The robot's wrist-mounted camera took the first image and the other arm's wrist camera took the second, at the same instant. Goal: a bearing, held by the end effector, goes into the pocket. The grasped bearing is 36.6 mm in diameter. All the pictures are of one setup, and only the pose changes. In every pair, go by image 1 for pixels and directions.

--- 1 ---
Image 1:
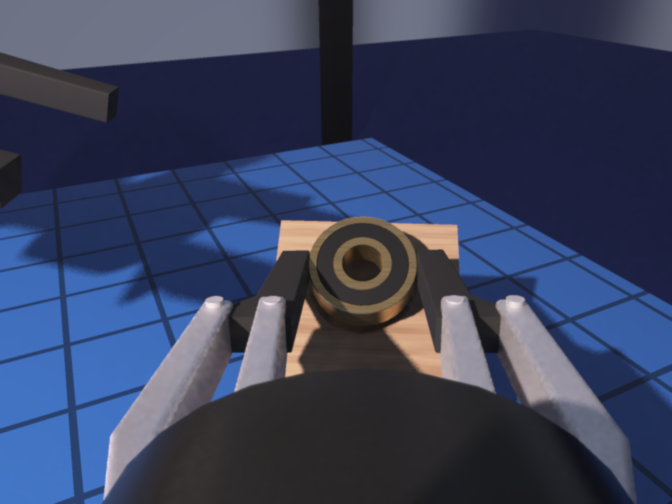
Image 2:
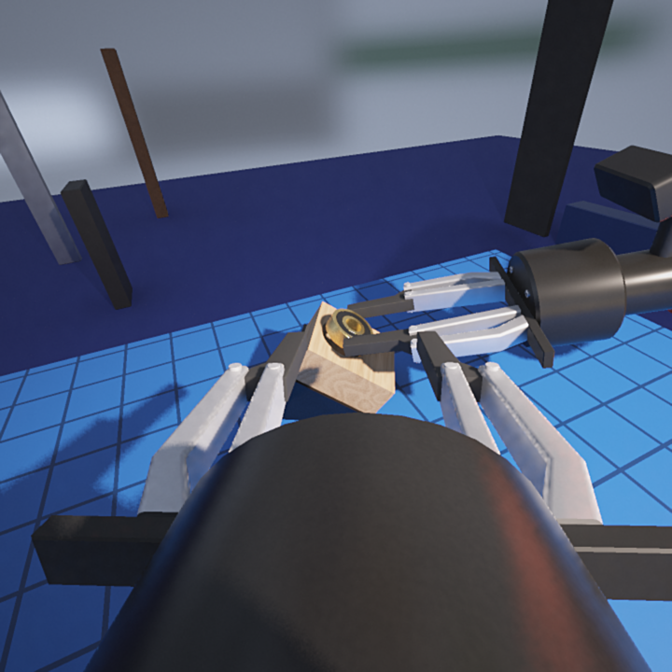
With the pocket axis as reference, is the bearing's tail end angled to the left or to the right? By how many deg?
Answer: 0 degrees

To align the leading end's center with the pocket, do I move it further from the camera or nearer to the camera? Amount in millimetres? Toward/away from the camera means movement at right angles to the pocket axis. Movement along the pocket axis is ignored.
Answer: 0 mm
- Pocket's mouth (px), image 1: (362, 282)
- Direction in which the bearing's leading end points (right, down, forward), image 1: [0.05, 0.47, 0.88]

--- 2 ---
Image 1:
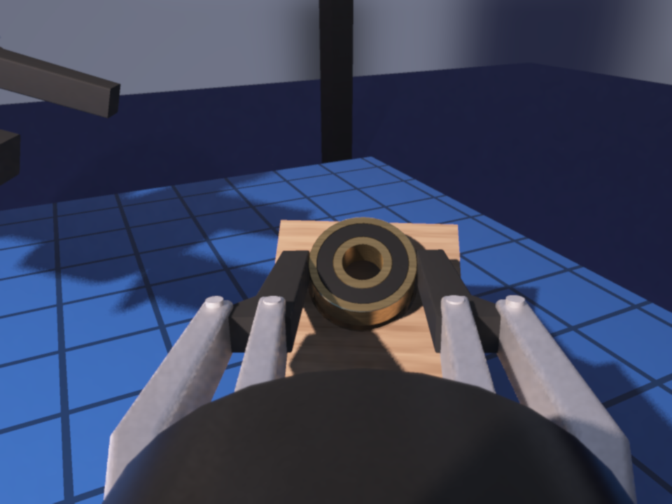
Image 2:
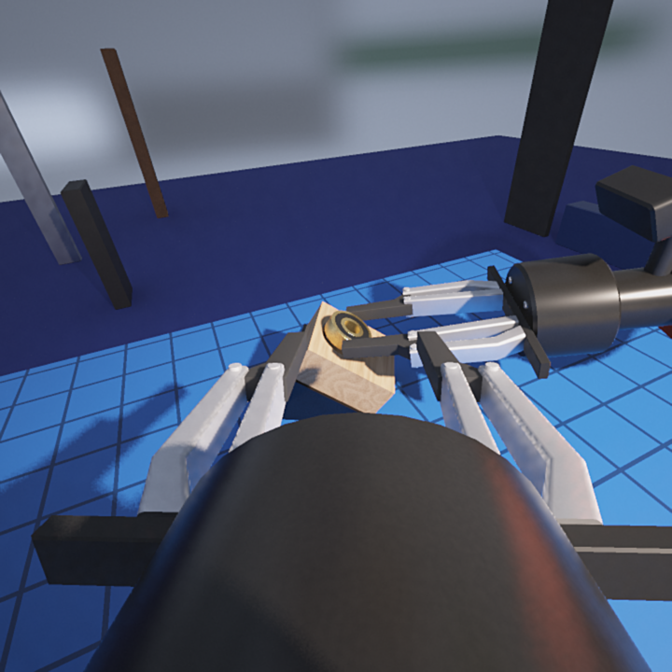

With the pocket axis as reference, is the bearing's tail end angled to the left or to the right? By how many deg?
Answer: 0 degrees

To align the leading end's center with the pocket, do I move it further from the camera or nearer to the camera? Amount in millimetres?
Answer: 0 mm
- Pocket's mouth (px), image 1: (362, 280)
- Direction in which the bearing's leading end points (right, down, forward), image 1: [0.04, 0.51, 0.86]

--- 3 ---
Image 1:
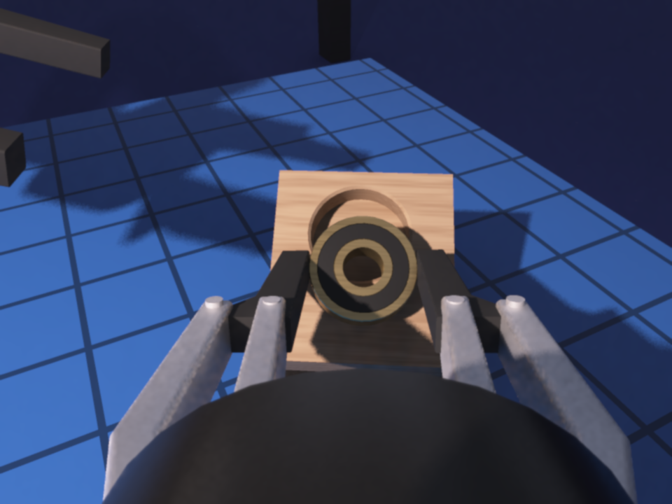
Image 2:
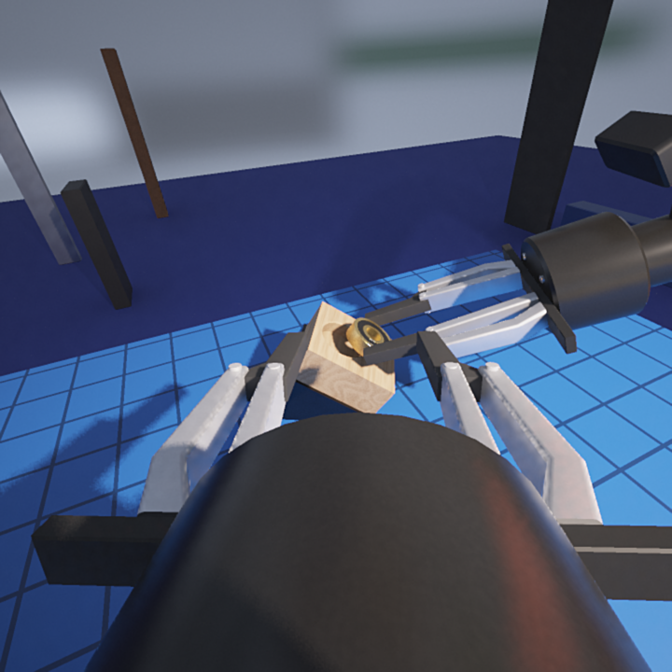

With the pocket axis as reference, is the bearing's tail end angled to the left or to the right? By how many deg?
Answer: 2 degrees right

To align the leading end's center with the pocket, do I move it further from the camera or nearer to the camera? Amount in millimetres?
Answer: 18 mm further
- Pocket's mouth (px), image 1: (359, 232)
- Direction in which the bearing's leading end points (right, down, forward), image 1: [0.01, 0.27, 0.96]

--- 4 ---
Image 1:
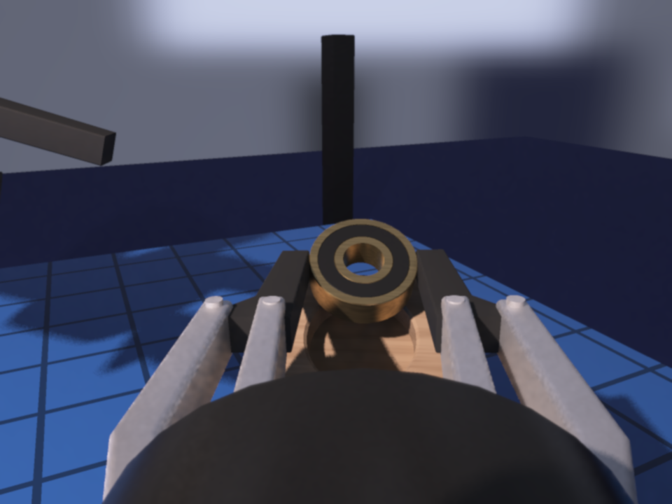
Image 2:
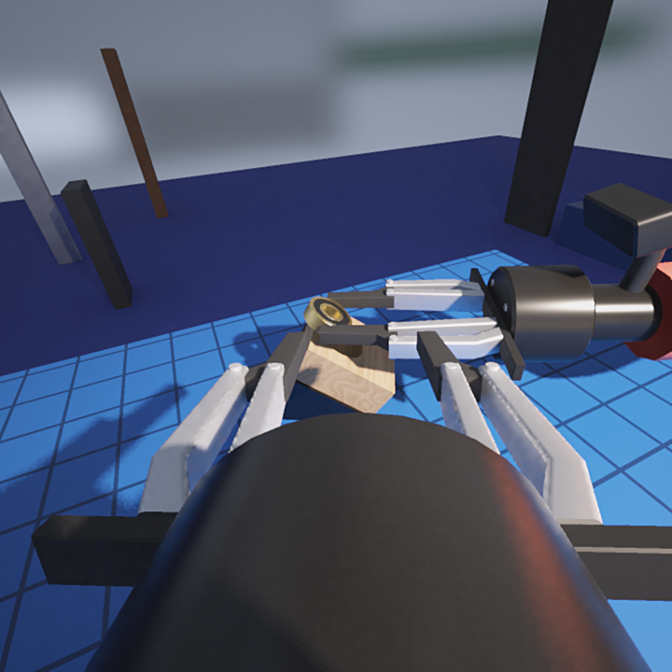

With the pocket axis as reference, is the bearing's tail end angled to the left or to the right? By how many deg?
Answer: 4 degrees right

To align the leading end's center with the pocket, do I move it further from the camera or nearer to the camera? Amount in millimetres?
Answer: 20 mm nearer
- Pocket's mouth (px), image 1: (361, 335)
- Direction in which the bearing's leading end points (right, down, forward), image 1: [-0.03, 0.62, 0.78]

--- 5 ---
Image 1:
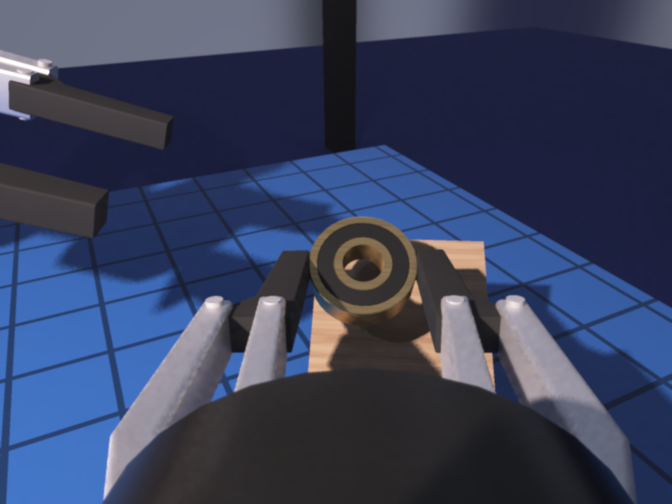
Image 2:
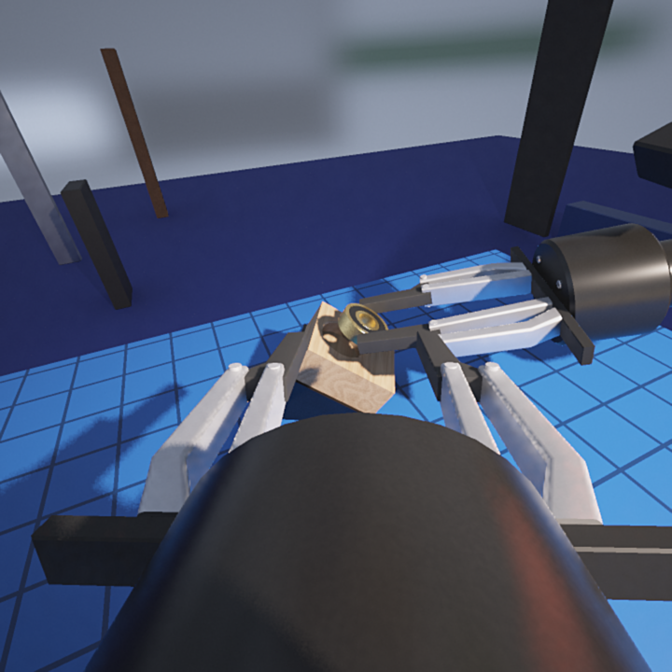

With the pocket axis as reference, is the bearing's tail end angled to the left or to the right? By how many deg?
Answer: 2 degrees right

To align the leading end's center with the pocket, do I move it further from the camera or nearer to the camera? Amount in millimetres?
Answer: 3 mm further
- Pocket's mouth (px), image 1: (397, 295)
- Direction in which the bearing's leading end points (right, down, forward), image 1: [0.01, 0.46, 0.89]
